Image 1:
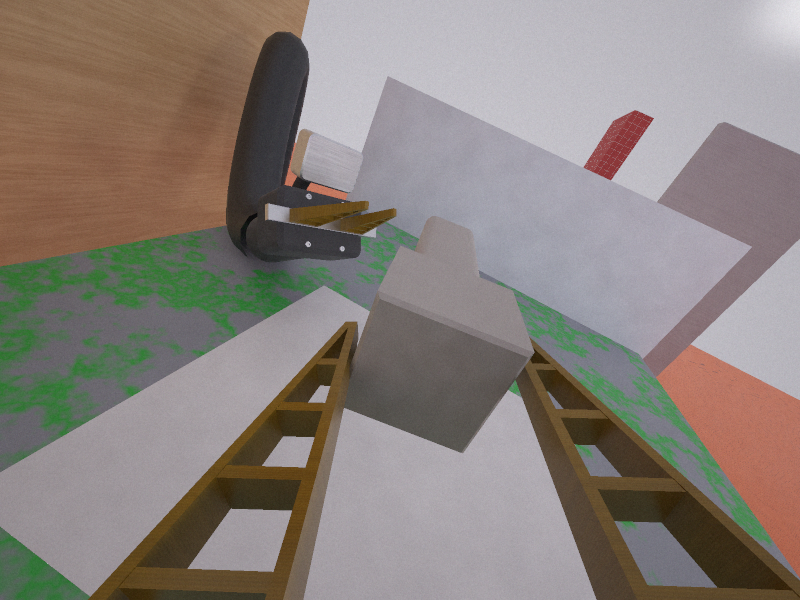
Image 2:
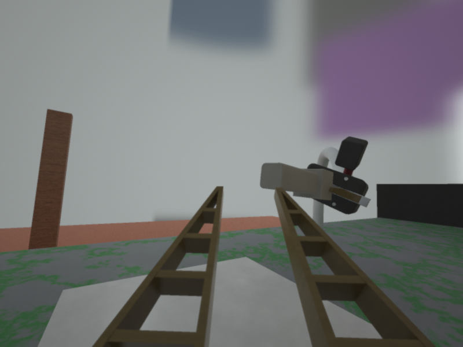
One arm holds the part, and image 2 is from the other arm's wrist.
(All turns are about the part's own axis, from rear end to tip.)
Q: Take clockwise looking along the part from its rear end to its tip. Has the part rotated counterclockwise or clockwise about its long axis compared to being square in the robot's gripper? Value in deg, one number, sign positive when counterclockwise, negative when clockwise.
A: -19.2

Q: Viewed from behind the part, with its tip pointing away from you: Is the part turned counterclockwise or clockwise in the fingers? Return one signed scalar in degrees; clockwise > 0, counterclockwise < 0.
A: 19.2
